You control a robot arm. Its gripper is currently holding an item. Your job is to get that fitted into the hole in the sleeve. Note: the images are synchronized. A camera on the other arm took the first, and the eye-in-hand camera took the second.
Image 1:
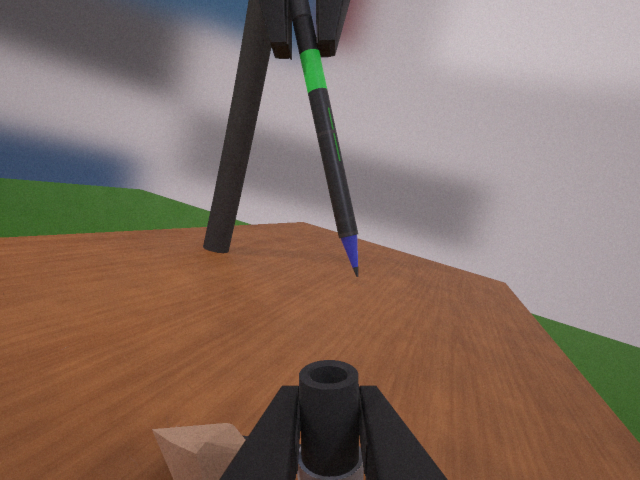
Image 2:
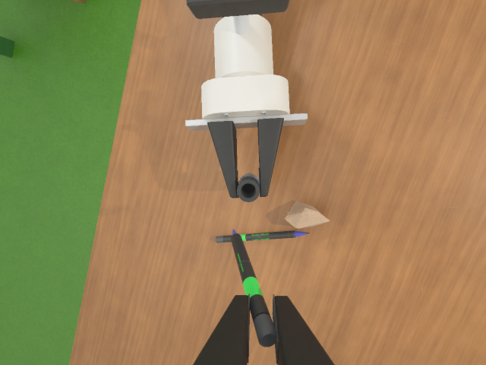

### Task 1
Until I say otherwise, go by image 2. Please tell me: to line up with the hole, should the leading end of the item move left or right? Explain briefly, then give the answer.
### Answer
Leading end at [233, 229], hole at [248, 190]
Gap along the axis ≈ 27.6 mm
Pushed straight in, it lands at [235, 221]
Its miss has a component of 12.8 px left
Scale that way ≈ 1.09 px/mm
Offset = 12.8 / 1.09 = 11.7 mm
Answer: right

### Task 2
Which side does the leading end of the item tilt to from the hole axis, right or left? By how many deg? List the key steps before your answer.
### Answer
Leading end at [233, 229]
50 mm back along its center line: [242, 259]
If it were straight, that would be at [227, 251]
The difference has a component of 15.1 px right
At about 1.54 px/mm, that's 15.1 / 1.54 = 9.8 mm
Its rear end leans asin(9.8 / 50) = 11° that way, so its leading end points left
Answer: left, 11°

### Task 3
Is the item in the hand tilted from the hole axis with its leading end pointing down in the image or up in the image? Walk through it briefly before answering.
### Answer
Leading end at [233, 229]
50 mm back along its center line: [242, 259]
If it were straight, that would be at [227, 251]
The difference has a component of 8.1 px down in the image
At about 1.49 px/mm, that's 8.1 / 1.49 = 5.4 mm
Its rear end leans asin(5.4 / 50) = 6° that way, so its leading end points up in the image
Answer: up

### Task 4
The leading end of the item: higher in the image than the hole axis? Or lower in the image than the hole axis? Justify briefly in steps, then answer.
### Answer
Leading end at [233, 229], hole at [248, 190]
Gap along the axis ≈ 27.6 mm
Pushed straight in, it lands at [235, 221]
Its miss has a component of 30.5 px down in the image
Scale that way ≈ 1.08 px/mm
Offset = 30.5 / 1.08 = 28.2 mm
Answer: lower
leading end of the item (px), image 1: [357, 276]
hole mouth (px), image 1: [328, 372]
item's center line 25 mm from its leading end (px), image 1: [344, 218]
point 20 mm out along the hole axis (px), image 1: [327, 317]
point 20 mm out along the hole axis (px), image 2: [247, 194]
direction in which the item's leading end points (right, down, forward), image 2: [-0.15, -0.22, 0.96]
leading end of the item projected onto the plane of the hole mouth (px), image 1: [357, 340]
